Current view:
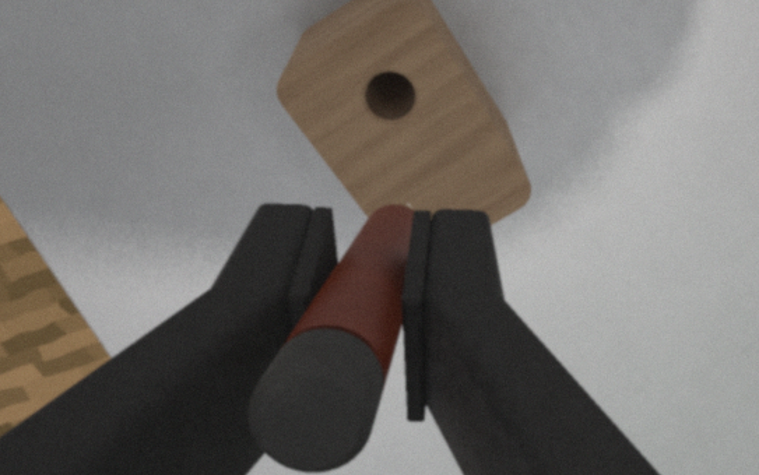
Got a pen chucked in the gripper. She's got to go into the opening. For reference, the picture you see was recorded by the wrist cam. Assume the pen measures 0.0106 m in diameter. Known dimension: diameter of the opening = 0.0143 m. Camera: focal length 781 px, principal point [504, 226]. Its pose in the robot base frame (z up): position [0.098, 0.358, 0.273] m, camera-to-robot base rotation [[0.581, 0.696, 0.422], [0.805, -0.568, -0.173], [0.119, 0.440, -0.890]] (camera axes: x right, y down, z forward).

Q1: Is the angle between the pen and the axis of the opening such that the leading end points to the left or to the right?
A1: Right
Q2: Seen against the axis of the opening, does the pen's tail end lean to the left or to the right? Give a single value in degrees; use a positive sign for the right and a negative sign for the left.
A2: -6
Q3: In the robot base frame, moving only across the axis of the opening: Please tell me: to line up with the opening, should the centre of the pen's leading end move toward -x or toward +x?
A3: -x
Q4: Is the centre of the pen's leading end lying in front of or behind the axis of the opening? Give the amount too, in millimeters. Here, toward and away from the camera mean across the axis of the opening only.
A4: In front, 0.5 mm
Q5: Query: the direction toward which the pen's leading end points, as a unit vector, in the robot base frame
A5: [0.24, -0.07, -0.97]
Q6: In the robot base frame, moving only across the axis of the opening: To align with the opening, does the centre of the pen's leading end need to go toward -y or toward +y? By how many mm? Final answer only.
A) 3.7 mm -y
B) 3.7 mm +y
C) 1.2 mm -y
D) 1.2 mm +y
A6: A
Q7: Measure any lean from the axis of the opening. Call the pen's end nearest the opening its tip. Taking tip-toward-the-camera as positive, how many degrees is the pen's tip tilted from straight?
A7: -13 degrees
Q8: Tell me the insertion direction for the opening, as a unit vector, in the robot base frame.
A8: [0.00, 0.00, -1.00]
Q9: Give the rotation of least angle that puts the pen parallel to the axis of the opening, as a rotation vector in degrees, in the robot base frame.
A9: [4, 14, 0]
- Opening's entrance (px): [390, 97]
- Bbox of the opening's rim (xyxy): [364, 72, 415, 121]
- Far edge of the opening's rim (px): [390, 121]
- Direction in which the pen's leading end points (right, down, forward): [-0.03, -0.22, 0.97]
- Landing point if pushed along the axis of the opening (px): [405, 95]
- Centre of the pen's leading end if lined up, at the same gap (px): [386, 208]
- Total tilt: 14°
